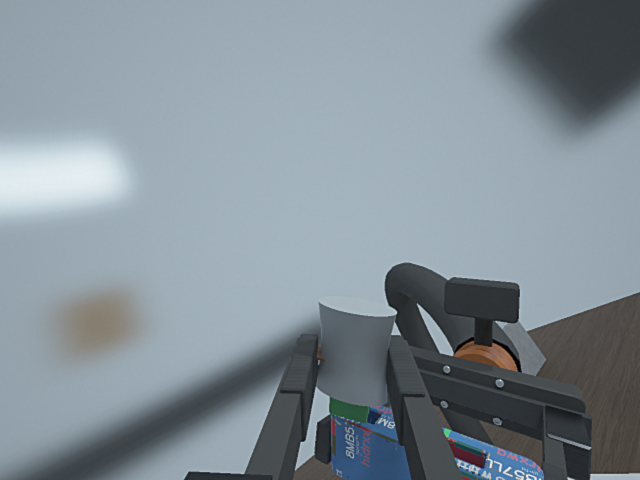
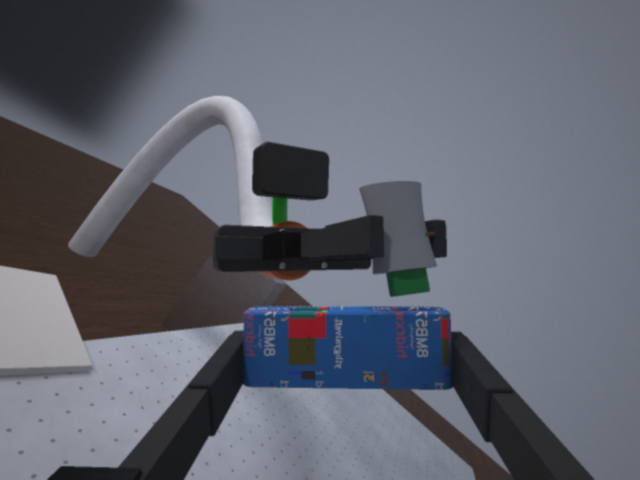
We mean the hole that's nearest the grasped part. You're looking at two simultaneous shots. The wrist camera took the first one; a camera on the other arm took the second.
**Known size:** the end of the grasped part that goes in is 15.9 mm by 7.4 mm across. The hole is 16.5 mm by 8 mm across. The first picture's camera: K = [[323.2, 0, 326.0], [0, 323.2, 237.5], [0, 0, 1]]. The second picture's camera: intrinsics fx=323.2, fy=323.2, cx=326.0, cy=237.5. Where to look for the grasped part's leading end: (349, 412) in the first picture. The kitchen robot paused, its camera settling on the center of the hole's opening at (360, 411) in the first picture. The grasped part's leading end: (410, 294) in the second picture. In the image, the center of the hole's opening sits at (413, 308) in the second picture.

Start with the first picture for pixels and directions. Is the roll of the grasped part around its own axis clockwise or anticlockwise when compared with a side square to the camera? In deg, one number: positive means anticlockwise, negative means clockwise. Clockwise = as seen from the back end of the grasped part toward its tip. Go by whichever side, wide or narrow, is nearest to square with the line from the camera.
-11.1

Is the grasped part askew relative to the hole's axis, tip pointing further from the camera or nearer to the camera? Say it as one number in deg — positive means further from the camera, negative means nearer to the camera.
8.7

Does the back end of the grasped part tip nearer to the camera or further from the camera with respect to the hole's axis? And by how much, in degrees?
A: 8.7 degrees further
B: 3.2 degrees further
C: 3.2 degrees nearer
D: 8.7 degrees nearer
D

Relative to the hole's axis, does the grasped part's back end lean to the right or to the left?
Right

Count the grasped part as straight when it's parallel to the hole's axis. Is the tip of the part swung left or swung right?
It's swung left.

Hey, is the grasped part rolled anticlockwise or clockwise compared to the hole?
Anticlockwise

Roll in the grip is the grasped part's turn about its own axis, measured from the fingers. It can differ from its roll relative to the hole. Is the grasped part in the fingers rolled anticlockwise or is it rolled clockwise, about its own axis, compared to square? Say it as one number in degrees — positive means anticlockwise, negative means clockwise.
-13.9

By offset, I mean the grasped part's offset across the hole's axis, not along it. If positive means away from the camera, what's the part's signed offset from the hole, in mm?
-7.7 mm

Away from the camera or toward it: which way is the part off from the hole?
toward
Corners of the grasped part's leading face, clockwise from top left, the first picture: (334, 401), (368, 410), (365, 423), (329, 413)
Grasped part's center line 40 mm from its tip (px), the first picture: (354, 327)
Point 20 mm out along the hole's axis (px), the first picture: (360, 368)
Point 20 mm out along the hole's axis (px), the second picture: (411, 258)
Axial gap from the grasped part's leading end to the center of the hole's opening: 0.0048 m
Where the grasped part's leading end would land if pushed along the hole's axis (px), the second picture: (410, 305)
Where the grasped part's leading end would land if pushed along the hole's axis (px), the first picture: (349, 423)

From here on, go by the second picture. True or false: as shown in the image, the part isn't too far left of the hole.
False

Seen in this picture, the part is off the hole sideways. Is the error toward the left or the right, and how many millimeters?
Toward the left, 1.2 mm
